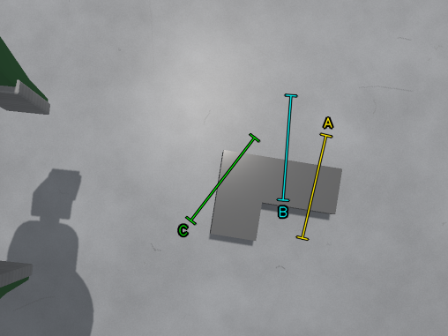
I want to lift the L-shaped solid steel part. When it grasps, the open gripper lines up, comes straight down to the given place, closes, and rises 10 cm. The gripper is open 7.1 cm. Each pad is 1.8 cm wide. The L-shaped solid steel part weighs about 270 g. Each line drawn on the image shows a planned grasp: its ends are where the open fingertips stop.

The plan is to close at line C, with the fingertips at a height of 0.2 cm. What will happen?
It slips out as the fingers close.
